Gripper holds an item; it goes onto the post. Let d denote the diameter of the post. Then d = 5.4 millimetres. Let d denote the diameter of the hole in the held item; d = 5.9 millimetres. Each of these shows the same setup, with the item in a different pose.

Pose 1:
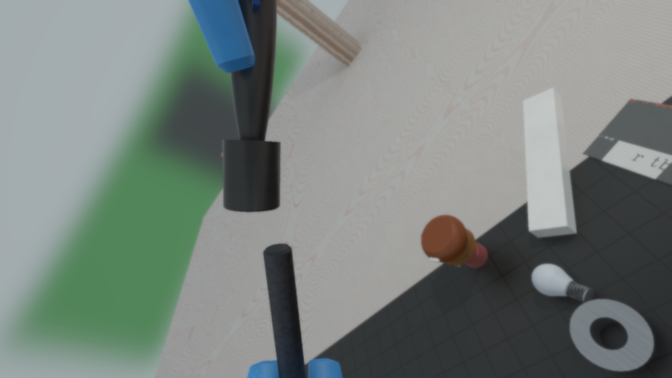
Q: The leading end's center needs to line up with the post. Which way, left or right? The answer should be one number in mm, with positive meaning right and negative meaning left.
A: 3.6
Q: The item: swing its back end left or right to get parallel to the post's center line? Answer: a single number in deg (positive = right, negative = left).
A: -7
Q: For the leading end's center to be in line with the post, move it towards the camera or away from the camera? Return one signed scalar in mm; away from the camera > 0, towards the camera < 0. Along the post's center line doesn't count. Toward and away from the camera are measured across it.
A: -2.5
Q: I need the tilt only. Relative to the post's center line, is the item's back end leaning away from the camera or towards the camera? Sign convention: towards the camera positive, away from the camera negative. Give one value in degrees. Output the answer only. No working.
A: -3
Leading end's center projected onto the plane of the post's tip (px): [257, 246]

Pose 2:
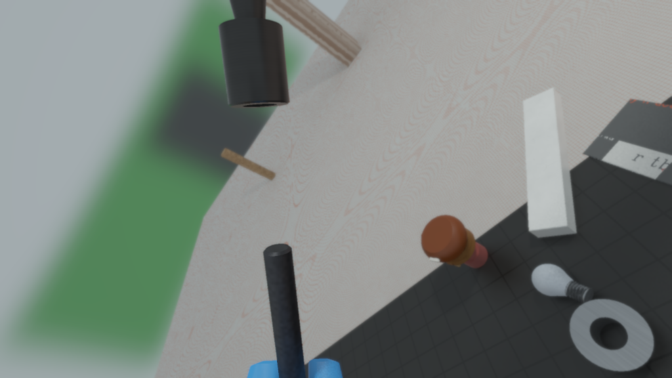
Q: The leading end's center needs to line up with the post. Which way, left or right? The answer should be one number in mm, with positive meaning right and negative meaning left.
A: 0.1
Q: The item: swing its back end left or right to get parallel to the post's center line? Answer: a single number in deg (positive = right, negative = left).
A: 0
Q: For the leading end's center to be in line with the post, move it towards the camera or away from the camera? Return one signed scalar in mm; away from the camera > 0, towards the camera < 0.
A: -0.1
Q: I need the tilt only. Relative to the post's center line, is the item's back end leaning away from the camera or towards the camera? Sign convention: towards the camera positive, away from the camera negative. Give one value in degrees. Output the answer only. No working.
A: 0
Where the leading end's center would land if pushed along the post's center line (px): [276, 247]

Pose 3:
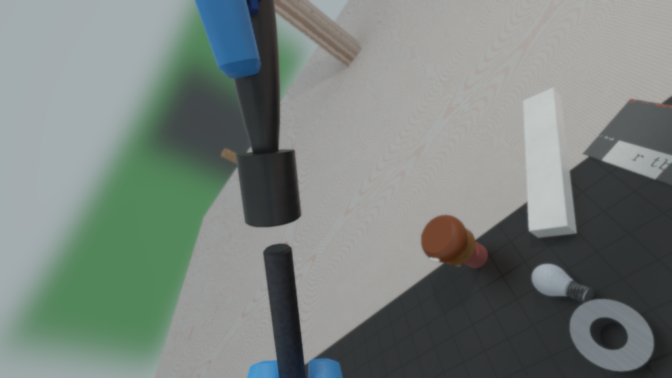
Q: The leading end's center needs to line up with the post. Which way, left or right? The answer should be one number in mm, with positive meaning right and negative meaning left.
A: 0.0
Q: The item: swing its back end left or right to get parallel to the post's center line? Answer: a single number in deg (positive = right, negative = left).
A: 0
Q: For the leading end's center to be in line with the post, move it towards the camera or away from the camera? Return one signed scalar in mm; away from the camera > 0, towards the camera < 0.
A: 0.0
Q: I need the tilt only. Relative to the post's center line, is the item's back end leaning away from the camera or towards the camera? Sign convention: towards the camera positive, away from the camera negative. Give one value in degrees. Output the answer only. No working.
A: 0
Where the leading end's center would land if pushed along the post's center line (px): [277, 247]

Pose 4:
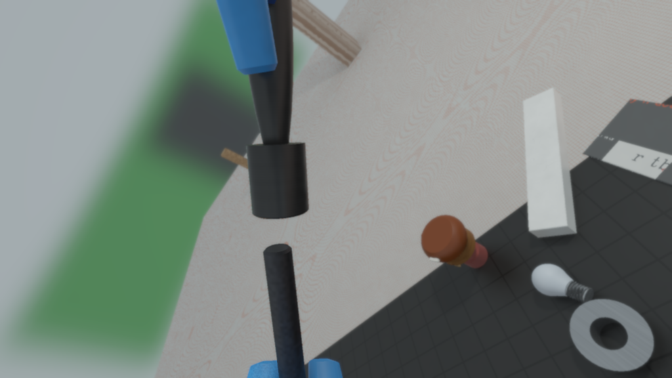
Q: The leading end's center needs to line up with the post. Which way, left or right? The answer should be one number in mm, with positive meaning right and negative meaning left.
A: -1.5
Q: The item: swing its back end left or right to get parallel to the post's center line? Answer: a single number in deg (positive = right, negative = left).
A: -2
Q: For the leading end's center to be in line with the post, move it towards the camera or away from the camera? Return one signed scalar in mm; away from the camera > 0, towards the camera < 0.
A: 0.5
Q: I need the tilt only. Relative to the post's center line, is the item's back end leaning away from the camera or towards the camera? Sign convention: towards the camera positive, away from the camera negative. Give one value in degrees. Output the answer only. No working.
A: 0
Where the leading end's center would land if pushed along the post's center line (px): [285, 247]

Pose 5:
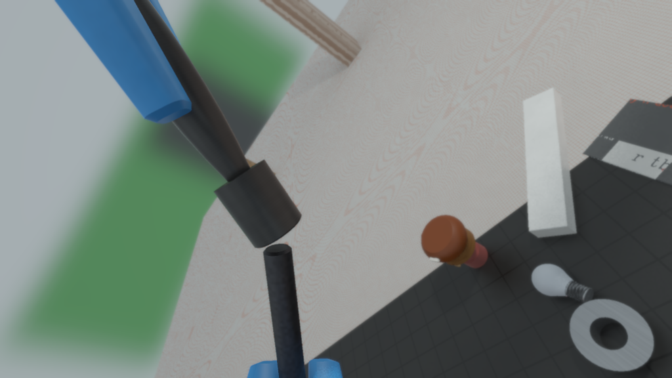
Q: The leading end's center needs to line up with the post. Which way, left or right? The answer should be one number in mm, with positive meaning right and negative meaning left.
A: -0.7
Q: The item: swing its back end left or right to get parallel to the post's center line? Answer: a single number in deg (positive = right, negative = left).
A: 27
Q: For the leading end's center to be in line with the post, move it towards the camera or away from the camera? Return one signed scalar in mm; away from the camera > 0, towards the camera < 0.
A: 0.9
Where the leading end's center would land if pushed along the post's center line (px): [281, 249]

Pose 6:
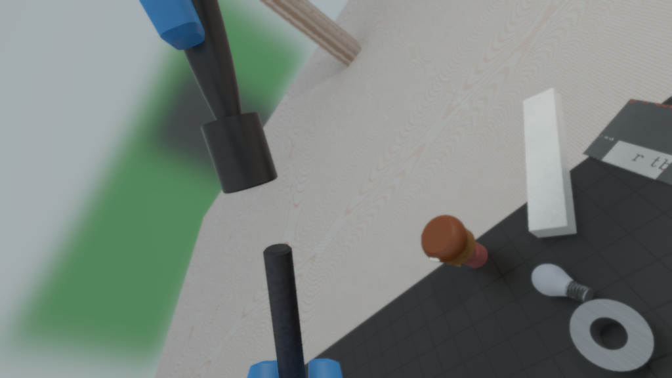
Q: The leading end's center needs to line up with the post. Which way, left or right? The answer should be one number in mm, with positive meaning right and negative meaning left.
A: 3.2
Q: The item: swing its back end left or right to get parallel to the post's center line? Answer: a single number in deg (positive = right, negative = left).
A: 10
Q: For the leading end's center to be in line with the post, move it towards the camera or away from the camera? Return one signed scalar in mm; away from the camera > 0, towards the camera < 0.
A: -2.5
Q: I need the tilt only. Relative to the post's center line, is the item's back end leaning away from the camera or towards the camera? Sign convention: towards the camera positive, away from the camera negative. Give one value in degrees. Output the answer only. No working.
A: -4
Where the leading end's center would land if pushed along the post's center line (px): [259, 245]

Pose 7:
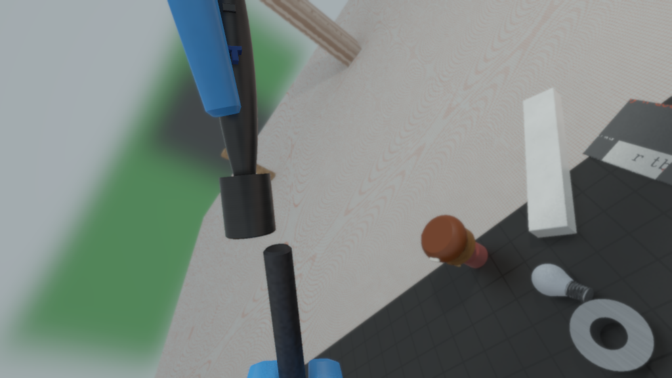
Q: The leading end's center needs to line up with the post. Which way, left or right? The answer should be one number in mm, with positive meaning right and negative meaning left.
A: 4.6
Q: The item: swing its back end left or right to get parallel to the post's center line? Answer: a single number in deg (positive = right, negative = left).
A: -1
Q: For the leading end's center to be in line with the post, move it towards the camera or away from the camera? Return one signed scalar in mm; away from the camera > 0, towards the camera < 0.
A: -8.4
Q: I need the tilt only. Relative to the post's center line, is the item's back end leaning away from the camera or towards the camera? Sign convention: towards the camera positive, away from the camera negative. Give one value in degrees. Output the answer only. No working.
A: -8
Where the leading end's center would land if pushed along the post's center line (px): [251, 237]
